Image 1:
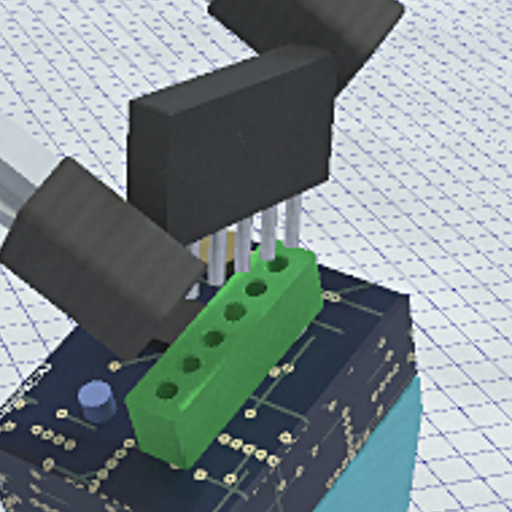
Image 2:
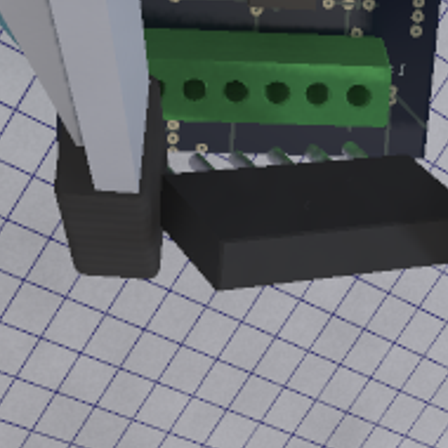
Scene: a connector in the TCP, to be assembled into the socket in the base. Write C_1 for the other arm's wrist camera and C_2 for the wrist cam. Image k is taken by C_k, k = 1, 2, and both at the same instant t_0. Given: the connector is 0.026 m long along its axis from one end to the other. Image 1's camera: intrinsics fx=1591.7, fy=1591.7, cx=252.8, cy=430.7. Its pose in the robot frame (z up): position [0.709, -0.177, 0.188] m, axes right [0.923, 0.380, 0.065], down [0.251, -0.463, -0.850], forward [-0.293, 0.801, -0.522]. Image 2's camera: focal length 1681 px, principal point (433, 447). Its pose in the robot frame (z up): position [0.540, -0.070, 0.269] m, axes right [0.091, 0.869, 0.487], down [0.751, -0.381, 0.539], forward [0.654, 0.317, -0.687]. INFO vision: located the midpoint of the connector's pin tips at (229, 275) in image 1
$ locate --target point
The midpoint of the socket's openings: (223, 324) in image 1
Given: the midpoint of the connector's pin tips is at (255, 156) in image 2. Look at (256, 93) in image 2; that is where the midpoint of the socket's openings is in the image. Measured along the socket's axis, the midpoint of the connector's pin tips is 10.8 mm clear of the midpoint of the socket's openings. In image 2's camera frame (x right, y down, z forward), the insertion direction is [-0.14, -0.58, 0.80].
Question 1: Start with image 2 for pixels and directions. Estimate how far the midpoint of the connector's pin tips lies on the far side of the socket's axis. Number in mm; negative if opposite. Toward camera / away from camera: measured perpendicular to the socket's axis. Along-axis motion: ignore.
3

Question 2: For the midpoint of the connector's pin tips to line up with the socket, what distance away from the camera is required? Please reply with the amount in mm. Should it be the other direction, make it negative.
-3

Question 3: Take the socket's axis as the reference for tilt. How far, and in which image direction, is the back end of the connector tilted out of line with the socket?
21° to the right

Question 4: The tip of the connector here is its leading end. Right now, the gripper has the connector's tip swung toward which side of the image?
Left

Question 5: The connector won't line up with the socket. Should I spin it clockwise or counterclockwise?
Spin it 4° counterclockwise.

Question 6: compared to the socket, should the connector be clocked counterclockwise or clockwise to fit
counterclockwise

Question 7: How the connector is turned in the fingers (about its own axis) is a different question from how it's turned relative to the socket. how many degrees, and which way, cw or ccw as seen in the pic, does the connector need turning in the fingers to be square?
3° ccw

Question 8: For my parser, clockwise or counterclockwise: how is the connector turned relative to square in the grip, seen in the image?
clockwise

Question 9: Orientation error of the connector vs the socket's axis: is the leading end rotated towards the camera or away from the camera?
Towards
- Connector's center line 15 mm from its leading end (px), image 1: (234, 162)
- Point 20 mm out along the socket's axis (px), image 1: (196, 209)
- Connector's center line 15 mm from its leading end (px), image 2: (309, 209)
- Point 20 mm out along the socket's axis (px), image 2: (265, 164)
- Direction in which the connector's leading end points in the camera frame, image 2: [-0.48, -0.53, 0.70]
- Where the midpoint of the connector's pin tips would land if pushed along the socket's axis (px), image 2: (250, 118)
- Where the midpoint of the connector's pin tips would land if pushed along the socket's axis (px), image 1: (242, 335)
